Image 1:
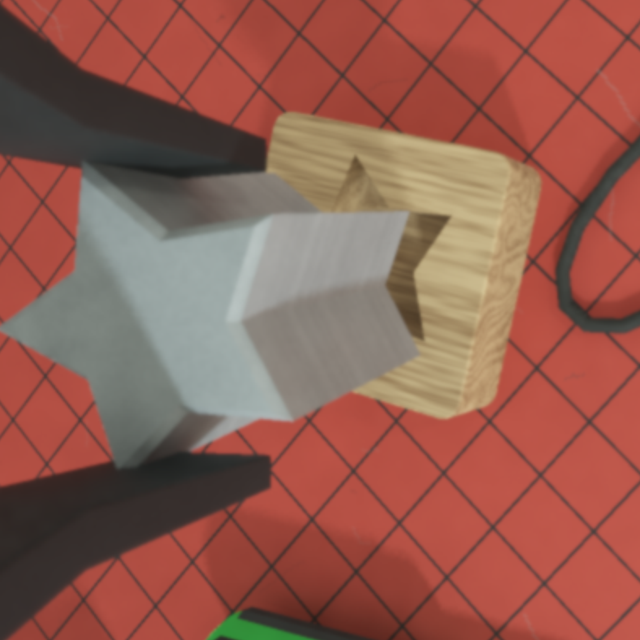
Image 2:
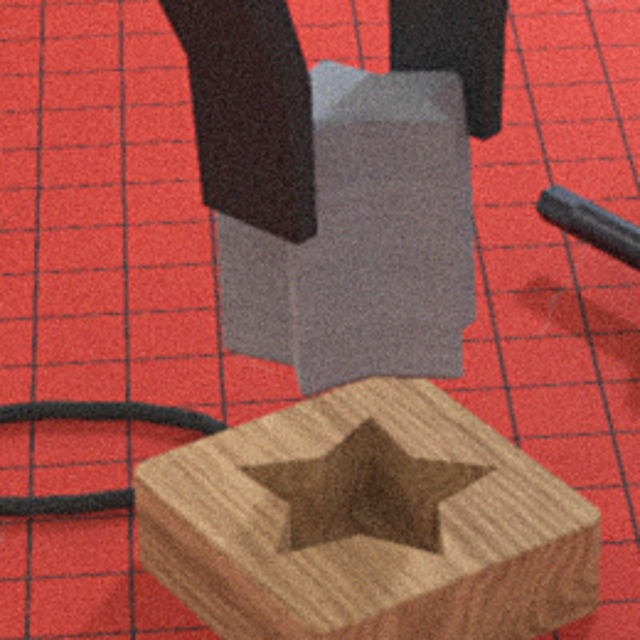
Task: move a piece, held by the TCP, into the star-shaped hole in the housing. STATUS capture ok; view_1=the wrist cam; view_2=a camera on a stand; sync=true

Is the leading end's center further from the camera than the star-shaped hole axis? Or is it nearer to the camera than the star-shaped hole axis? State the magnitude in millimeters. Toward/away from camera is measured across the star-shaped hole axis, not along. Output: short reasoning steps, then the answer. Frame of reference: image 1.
Image 1: leading end at [324, 286], star-shaped hole at [362, 259]
Image 2: leading end at [359, 354], star-shaped hole at [364, 491]
Let g be the gap along the axis, d the offset away from image 1's camera, and s the offset downward in image 1
s ≈ 5.9 mm
In image 1 it looks 6.4 mm out along the axis: 0.56 g + 0.83 d - 0.02 s = 6.4
In image 2 it looks 22.9 mm out along the axis: 0.83 g - 0.41 d + 0.37 s = 22.9
Solving: g = 21.6 mm, d = -6.7 mm
So: nearer, 6.7 mm

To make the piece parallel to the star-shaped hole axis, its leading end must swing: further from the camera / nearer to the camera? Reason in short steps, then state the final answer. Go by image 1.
Leading end at [324, 286]
30 mm back along its center line: [222, 308]
If it were straight, that would be at [197, 284]
The difference has a component of 24.1 px nearer to the camera
At about 5.43 px/mm, that's 24.1 / 5.43 = 4.4 mm
Its rear end leans asin(4.4 / 30) = 8° that way, so its leading end points further from the camera
So: nearer

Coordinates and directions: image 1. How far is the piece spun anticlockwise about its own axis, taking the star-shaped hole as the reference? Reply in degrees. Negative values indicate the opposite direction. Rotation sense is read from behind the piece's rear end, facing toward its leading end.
+15

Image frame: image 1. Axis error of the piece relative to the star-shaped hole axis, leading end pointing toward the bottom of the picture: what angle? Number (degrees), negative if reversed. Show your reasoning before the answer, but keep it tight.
Leading end at [324, 286]
30 mm back along its center line: [222, 308]
If it were straight, that would be at [197, 284]
The difference has a component of 22.7 px toward the bottom of the picture
At about 6.59 px/mm, that's 22.7 / 6.59 = 3.4 mm
Its rear end leans asin(3.4 / 30) = 7° that way, so its leading end points toward the top of the picture
So: -7

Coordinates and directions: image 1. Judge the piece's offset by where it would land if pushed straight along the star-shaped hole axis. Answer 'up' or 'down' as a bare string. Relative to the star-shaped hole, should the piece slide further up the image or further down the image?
up
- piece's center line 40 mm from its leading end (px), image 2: [349, 125]
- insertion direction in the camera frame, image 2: [0.00, 0.87, 0.49]
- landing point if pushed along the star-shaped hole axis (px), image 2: [362, 462]
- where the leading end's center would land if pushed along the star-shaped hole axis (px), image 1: [387, 288]

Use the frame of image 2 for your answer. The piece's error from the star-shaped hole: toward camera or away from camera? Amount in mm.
Away from camera, 9.0 mm.

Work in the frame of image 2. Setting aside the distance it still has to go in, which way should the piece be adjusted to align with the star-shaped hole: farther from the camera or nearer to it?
Nearer

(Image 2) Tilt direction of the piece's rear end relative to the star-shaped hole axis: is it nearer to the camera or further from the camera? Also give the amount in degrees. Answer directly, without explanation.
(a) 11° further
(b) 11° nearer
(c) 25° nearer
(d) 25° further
a
